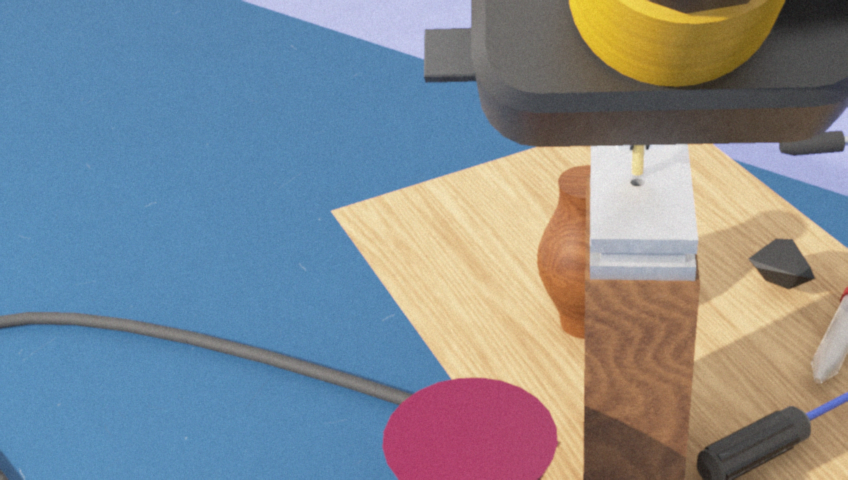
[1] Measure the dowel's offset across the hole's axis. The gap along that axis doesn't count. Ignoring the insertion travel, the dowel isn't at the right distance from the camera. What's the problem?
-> It's too far from the camera.
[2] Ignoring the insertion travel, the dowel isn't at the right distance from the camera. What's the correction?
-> Bring it closer to the camera.
